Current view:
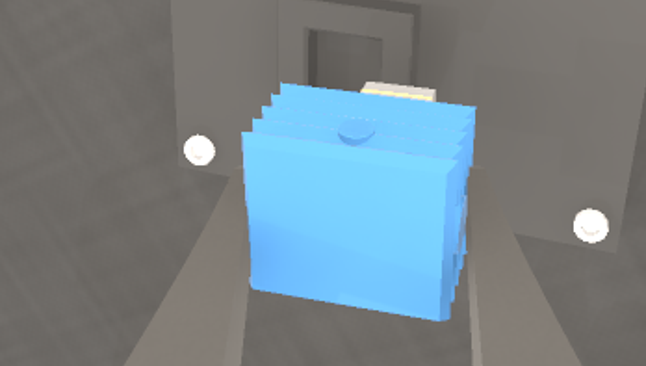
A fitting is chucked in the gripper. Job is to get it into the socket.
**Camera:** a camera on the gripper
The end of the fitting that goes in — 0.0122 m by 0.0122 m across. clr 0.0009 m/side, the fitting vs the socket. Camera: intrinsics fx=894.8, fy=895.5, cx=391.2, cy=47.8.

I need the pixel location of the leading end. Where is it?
[400, 114]
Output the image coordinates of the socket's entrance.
[341, 70]
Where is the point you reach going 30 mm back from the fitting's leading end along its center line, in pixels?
[356, 207]
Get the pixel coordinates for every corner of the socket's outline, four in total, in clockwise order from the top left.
[307, 30], [379, 41], [376, 110], [306, 98]
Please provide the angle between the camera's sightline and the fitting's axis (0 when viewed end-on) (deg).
30°
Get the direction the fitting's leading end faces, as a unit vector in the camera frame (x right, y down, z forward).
[0.23, -0.39, 0.89]
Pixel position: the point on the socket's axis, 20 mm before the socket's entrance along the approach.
[303, 117]
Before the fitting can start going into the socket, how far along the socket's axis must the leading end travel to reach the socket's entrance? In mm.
6.4 mm
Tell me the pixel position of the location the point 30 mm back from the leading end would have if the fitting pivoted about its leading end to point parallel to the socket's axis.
[348, 201]
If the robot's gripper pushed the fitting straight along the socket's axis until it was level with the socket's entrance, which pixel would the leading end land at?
[410, 99]
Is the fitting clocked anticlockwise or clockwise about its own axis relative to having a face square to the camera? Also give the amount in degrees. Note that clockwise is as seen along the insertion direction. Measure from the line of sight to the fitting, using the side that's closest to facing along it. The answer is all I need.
anticlockwise, 21°
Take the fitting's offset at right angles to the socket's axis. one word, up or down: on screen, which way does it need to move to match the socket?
up
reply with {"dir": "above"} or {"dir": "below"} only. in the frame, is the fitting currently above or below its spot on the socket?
{"dir": "below"}
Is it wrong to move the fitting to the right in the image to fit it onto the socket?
Yes
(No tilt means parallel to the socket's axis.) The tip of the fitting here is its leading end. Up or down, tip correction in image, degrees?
Down 2°
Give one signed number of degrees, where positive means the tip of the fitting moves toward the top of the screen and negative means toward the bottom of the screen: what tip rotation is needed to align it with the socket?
-2
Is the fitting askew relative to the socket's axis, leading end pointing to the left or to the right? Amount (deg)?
left, 3°
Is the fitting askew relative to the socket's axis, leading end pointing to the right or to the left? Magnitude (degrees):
left, 3°
